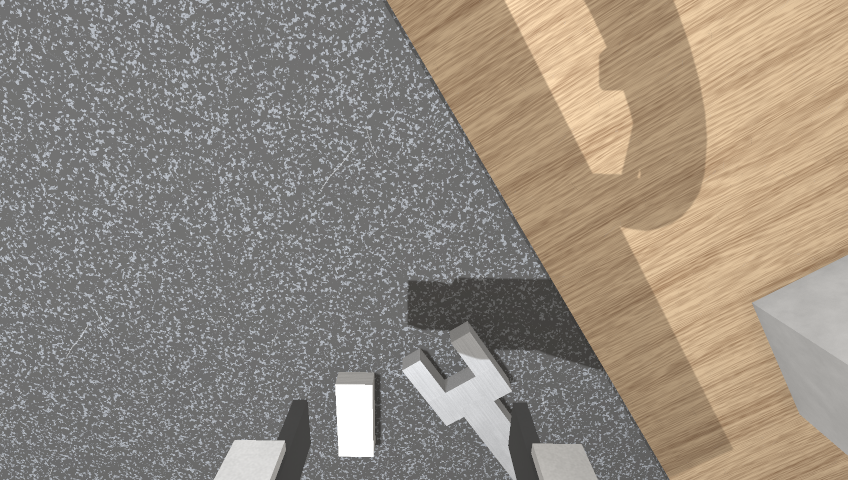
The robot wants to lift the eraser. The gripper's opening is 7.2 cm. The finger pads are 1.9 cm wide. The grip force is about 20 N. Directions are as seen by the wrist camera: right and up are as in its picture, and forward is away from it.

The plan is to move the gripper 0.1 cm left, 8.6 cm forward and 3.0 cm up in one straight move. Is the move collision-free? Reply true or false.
true

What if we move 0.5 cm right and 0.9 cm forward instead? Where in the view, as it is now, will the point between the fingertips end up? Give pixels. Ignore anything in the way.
[424, 412]

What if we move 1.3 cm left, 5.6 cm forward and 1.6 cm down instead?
[387, 406]

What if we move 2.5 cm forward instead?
[412, 396]

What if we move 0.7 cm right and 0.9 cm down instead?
[428, 447]

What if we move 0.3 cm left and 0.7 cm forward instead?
[401, 414]

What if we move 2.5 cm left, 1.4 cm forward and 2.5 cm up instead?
[347, 343]

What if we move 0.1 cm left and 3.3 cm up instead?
[406, 330]
